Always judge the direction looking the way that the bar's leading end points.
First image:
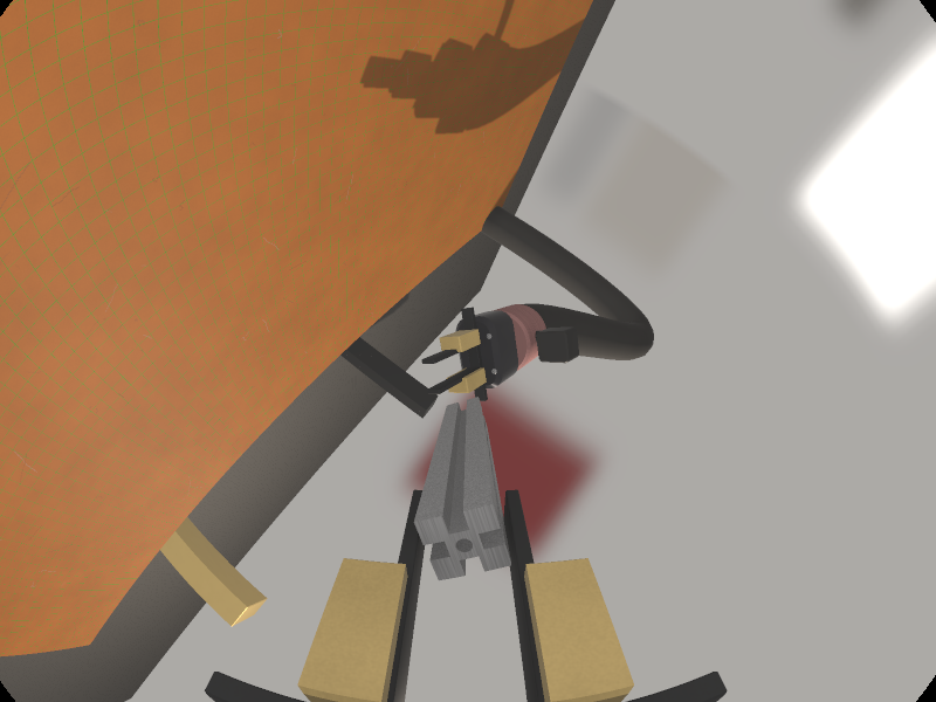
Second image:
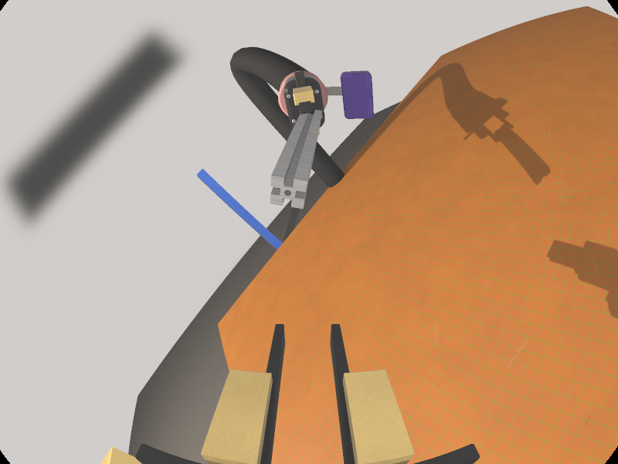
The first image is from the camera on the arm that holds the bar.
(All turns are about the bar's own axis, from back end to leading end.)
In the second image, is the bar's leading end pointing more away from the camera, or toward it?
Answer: toward

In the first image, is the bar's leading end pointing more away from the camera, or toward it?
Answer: away

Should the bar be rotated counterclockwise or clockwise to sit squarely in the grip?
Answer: clockwise

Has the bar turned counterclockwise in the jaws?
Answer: yes
